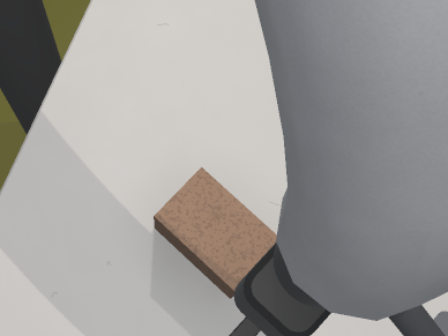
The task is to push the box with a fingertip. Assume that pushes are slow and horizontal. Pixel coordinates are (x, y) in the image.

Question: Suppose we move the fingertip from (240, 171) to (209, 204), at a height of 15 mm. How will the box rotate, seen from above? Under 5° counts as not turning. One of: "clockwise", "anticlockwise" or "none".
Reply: anticlockwise
